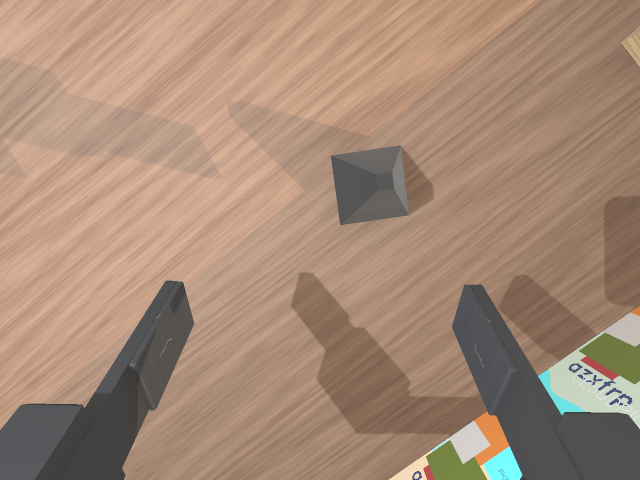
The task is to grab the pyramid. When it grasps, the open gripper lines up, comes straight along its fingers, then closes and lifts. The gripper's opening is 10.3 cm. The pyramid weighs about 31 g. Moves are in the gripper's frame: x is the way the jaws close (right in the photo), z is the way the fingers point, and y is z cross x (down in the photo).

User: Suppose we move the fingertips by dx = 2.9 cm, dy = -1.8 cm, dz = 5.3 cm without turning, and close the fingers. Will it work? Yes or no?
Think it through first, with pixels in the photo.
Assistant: Open fingertips: (277, 201) and (488, 203)
Their height above the table: 3.7 cm
Way in: clear.
The fingers overlap it by 0.9 cm from their tips.
Width at the pads: 1.3 cm
Once gripped, the pads press on it about 25° from head-on.
Weight: about 31 g
Center of mass: (373, 184)
The pads can hold that.
Answer: Yes

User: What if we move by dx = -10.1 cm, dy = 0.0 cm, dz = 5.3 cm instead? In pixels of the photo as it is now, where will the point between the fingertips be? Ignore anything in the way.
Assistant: (129, 231)

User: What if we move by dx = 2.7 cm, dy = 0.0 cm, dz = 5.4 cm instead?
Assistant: (375, 233)

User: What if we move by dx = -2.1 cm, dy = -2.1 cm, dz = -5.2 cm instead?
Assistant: (227, 394)

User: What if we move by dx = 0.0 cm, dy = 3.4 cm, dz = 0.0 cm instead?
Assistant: (322, 363)
